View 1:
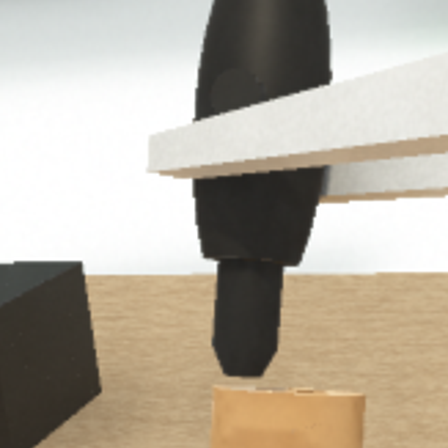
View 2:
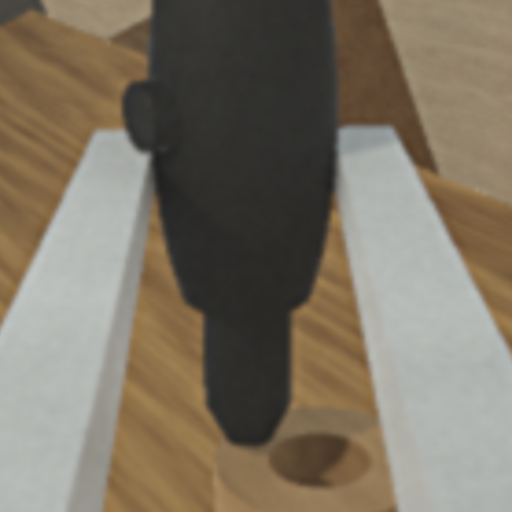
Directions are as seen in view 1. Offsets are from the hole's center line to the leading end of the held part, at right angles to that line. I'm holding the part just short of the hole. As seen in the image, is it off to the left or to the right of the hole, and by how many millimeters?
To the left, 6.7 mm

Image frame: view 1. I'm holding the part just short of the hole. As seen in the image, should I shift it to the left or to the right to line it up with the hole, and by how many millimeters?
To the right, 6.7 mm

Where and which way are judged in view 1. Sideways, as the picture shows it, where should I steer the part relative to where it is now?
Further right

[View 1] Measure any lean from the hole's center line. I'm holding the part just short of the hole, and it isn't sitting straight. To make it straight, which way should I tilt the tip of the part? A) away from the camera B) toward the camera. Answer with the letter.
B

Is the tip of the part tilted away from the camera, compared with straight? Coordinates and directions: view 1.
Yes

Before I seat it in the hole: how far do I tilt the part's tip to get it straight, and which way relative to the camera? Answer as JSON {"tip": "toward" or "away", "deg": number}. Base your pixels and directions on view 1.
{"tip": "toward", "deg": 2}

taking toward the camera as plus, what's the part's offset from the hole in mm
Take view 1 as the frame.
+3.5 mm

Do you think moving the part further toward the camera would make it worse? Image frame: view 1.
Yes

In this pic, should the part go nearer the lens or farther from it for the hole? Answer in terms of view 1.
Farther
